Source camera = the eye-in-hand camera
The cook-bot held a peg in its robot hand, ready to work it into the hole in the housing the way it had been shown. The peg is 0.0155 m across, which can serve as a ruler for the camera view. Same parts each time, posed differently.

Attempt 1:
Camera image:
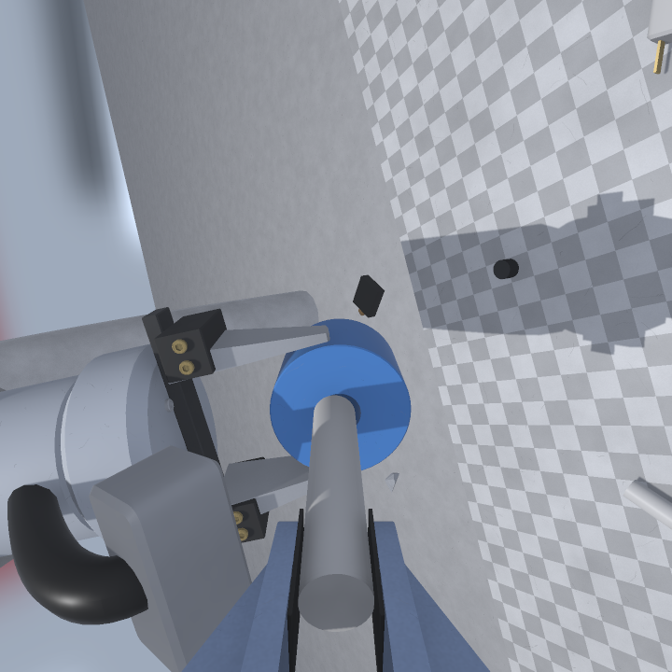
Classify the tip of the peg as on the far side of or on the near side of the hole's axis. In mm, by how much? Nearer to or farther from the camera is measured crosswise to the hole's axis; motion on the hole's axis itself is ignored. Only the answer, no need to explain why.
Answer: Near side, 1.8 mm

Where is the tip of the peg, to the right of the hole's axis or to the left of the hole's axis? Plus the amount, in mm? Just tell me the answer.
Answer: Left, 1.9 mm

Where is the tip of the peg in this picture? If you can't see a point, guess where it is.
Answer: (334, 414)

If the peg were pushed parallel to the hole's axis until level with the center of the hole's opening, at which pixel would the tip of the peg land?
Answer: (334, 409)

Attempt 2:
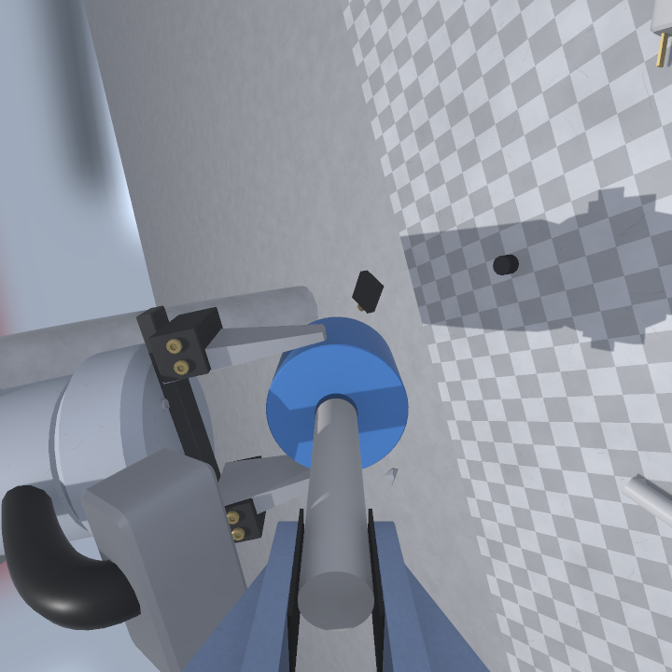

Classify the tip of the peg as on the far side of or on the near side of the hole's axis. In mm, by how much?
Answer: Far side, 0.3 mm

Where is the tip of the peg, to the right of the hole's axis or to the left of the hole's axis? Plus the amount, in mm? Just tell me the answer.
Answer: 0.0 mm

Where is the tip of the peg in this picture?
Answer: (336, 417)

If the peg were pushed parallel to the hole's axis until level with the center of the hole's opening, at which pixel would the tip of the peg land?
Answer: (336, 414)

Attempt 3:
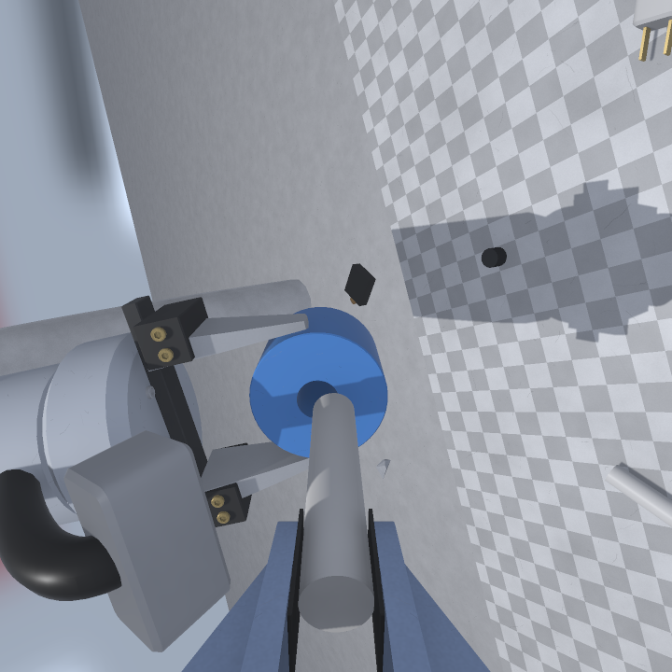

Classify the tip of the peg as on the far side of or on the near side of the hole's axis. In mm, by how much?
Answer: Far side, 0.3 mm

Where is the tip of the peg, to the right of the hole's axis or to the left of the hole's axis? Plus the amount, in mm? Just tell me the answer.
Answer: Right, 6.2 mm

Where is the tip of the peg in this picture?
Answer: (333, 411)

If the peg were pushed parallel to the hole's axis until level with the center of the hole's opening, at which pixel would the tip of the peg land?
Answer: (333, 401)

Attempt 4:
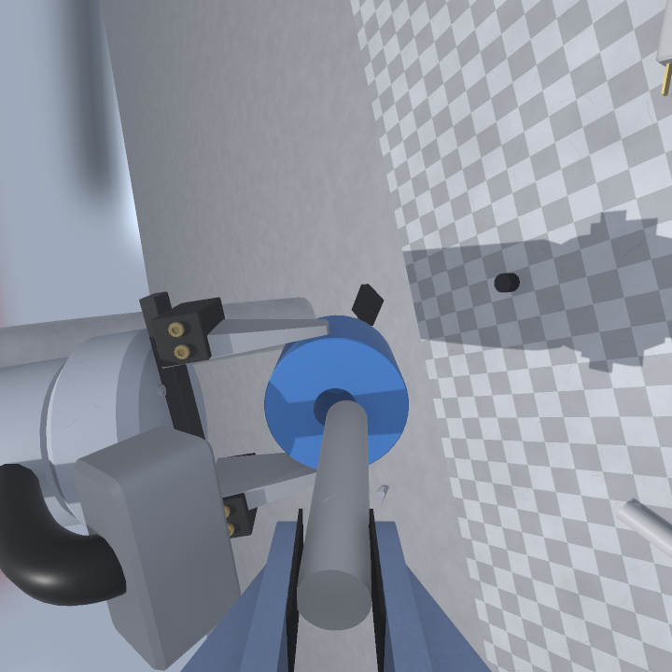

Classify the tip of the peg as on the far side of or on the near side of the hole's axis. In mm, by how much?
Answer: Far side, 3.9 mm

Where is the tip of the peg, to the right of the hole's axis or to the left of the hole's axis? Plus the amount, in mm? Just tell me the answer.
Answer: Right, 4.2 mm

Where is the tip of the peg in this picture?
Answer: (346, 419)

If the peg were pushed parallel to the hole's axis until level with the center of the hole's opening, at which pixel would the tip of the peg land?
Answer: (346, 418)

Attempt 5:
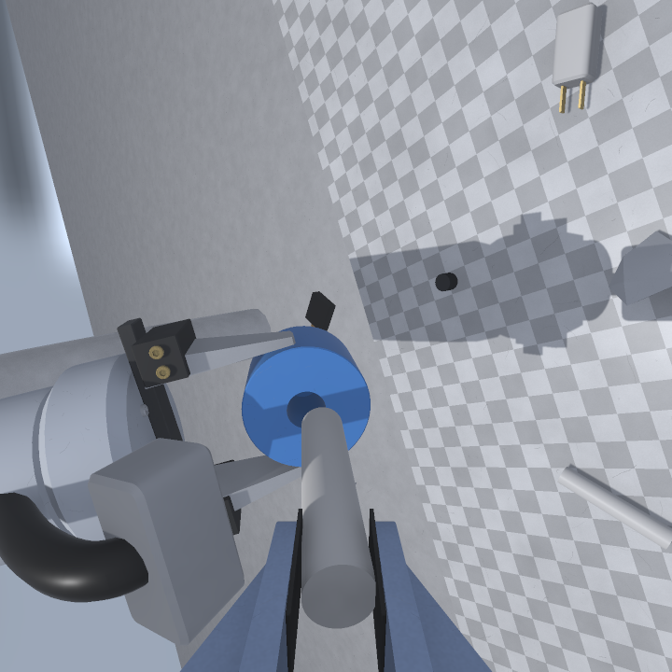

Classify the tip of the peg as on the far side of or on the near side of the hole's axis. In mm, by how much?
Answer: Near side, 0.9 mm

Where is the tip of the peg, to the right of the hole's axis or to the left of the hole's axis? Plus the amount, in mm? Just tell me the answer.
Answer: Right, 4.9 mm

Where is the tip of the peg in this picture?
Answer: (321, 426)

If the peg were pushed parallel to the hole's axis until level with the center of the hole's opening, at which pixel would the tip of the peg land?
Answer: (317, 405)

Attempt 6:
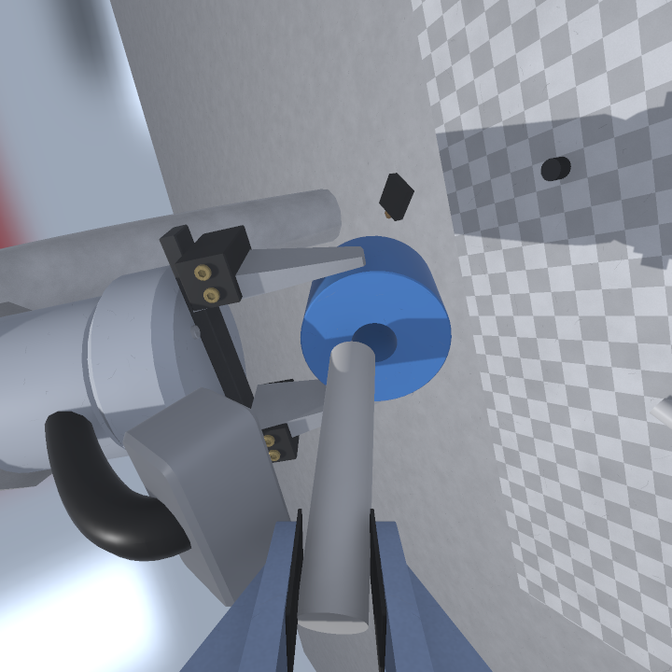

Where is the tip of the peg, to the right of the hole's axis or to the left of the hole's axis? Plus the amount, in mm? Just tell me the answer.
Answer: Left, 7.7 mm

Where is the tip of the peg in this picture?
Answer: (352, 357)

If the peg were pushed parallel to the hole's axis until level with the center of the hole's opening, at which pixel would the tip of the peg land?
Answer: (353, 343)

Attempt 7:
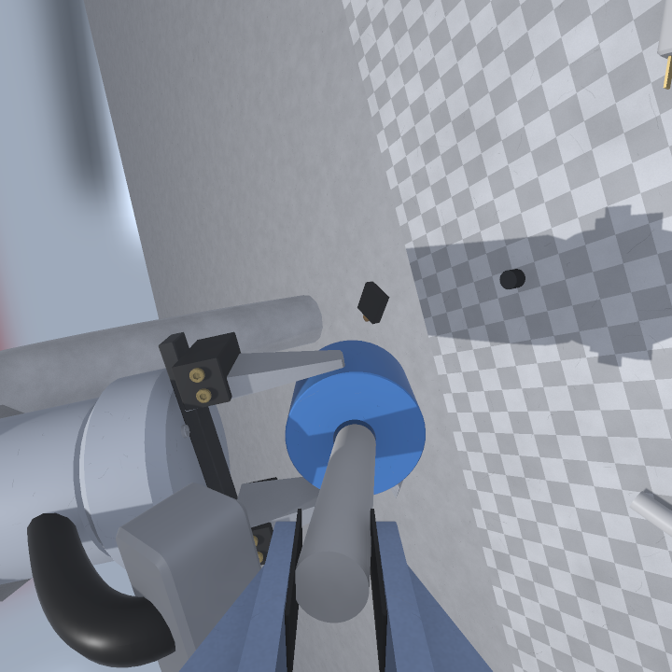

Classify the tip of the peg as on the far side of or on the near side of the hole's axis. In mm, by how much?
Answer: Far side, 0.5 mm

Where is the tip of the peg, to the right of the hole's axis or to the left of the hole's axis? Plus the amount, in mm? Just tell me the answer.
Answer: Right, 0.2 mm

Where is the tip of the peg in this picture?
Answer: (355, 444)

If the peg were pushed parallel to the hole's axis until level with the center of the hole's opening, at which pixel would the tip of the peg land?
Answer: (355, 439)

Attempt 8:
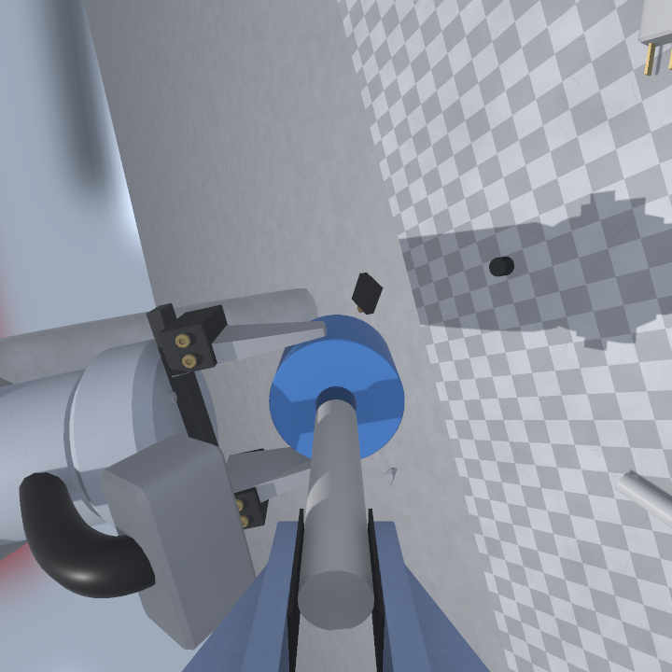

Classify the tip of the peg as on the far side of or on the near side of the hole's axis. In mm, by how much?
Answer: 0.0 mm

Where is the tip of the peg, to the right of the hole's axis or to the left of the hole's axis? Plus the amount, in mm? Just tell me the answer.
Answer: 0.0 mm

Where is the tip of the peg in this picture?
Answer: (336, 418)

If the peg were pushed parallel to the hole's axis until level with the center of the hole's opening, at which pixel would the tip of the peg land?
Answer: (336, 405)
